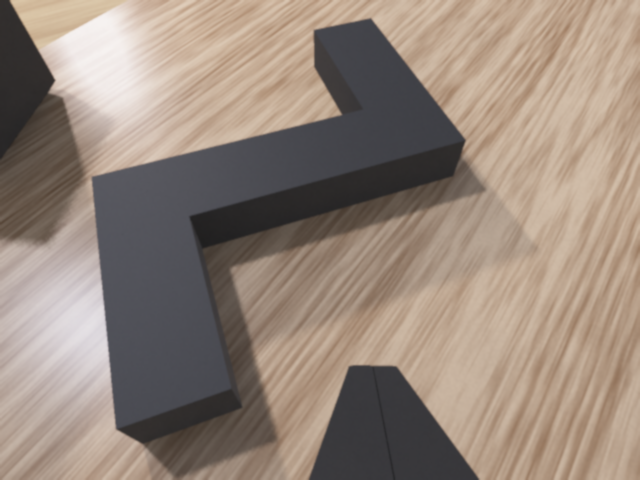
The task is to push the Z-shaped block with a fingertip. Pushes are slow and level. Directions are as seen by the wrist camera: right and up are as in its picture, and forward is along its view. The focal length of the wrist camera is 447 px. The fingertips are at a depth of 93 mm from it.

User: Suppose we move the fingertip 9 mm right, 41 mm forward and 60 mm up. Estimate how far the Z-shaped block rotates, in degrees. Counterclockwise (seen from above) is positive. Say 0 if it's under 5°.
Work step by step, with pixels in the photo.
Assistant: The push goes from (371, 379) to (386, 134).
In the photo, it goes mostly up.
The center of mass is at (286, 176).
The push's line passes right of the center of mass.
Pushing up, right of the center of mass, turns it counterclockwise.
Answer: 16

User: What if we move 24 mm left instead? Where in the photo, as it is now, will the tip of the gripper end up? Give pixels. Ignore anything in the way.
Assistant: (254, 379)
